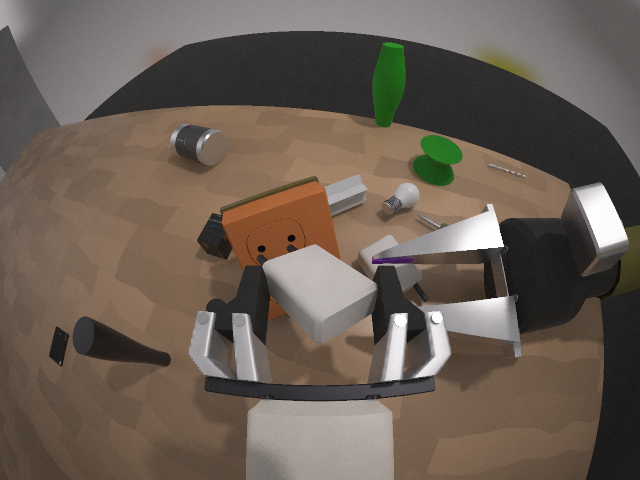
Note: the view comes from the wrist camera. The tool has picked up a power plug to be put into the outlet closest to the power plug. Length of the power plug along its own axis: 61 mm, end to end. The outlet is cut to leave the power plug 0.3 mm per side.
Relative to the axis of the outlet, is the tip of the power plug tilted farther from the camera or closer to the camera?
closer
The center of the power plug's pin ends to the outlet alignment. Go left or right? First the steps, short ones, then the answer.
Tip at [274, 252], outlet at [276, 243]
Gap along the axis ≈ 11.5 mm
Pushed straight in, it lands at [272, 243]
Its miss has a component of 4.1 px left
Scale that way ≈ 1.67 px/mm
Offset = 4.1 / 1.67 = 2.5 mm
So: right
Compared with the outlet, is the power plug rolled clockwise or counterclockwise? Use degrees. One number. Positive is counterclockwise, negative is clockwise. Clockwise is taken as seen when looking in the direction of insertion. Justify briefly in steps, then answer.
Across its tip, its midline runs from [256, 258] to [292, 246]
Matched to the outlet, that would run from [257, 262] to [291, 242]
So it's rolled about 14° clockwise
So: -14
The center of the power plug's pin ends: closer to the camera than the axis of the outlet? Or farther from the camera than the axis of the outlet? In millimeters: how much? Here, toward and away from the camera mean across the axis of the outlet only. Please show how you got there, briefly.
Tip at [274, 252], outlet at [276, 243]
Gap along the axis ≈ 11.5 mm
Pushed straight in, it lands at [272, 243]
Its miss has a component of 1.4 px closer to the camera
Scale that way ≈ 1.5 px/mm
Offset = 1.4 / 1.5 = 0.9 mm
So: closer, 0.9 mm
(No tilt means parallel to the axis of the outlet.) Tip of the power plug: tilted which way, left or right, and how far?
20° to the left
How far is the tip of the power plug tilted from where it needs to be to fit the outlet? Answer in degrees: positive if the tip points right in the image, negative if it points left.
-20°
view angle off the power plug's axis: 40°
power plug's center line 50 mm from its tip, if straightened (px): [294, 310]
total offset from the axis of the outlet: 2.6 mm
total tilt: 21°
